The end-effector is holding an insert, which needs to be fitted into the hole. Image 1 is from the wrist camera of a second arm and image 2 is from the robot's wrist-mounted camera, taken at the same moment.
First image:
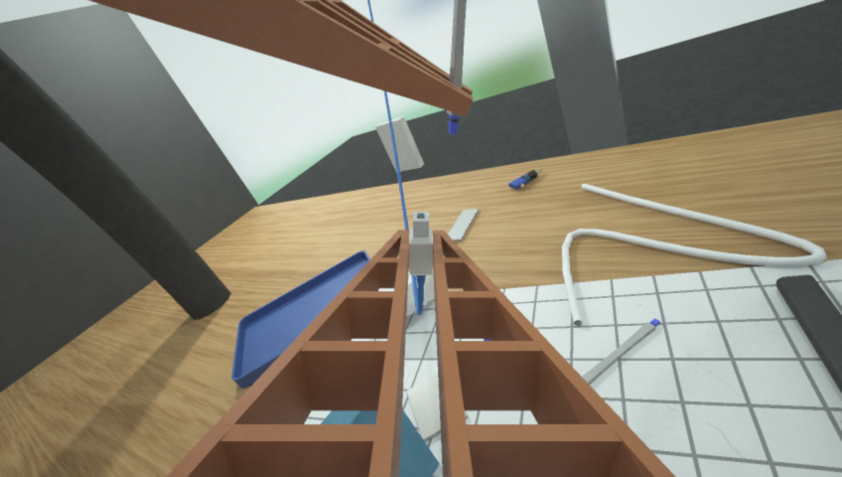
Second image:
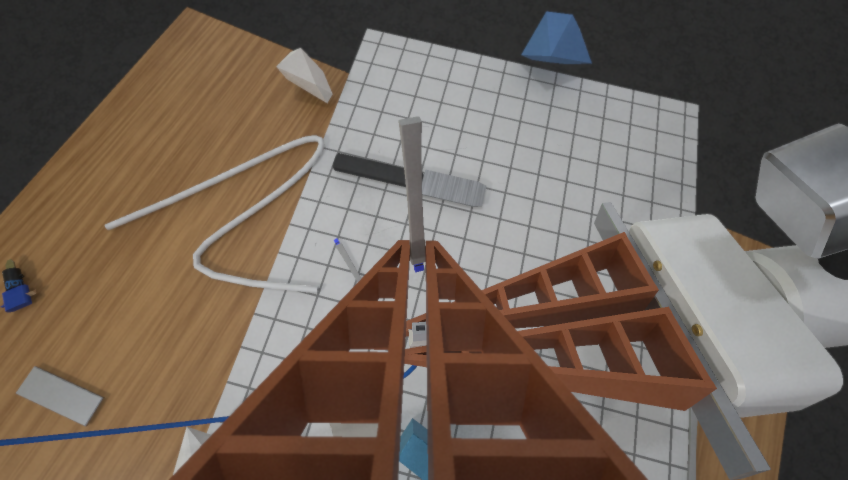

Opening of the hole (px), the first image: [421, 216]
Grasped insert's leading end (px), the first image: [452, 133]
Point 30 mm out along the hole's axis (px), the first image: [421, 133]
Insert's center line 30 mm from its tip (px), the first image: [458, 26]
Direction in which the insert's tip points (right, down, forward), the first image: [-0.02, 0.88, 0.48]
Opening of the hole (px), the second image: [420, 327]
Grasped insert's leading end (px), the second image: [418, 269]
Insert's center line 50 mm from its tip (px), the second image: [413, 171]
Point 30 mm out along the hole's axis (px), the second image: [421, 290]
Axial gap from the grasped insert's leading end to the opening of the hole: 30.0 mm
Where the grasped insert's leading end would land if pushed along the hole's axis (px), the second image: [418, 308]
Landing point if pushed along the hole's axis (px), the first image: [449, 215]

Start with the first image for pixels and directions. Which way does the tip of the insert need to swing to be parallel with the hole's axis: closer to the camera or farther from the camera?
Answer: Farther

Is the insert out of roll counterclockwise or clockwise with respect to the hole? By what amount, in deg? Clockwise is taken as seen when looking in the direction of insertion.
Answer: Hard to tell from this view: probably between 14° clockwise and 14° counterclockwise. I'd look again from closer, or from another side.

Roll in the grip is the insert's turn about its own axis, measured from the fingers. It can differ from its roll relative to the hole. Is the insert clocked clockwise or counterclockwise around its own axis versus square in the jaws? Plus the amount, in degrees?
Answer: Can't tell exactly from this view: somewhere between 2° clockwise and 27° counterclockwise. A closer look or another angle would help.

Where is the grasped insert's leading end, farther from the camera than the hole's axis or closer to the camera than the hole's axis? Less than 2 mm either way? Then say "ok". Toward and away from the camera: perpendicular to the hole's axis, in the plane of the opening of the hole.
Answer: ok

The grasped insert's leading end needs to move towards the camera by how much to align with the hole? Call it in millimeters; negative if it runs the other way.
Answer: 0.5

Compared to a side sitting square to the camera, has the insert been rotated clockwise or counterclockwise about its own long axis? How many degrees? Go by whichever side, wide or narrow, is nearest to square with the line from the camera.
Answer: Hard to tell from this view: somewhere between 9° counterclockwise and 49° counterclockwise. A closer look or another angle would help.

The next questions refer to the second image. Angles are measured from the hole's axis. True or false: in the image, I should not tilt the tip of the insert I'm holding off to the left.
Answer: False

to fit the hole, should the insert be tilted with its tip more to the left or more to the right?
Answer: left

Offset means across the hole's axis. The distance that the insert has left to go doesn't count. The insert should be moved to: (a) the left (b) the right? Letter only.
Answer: b

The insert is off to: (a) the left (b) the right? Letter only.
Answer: a
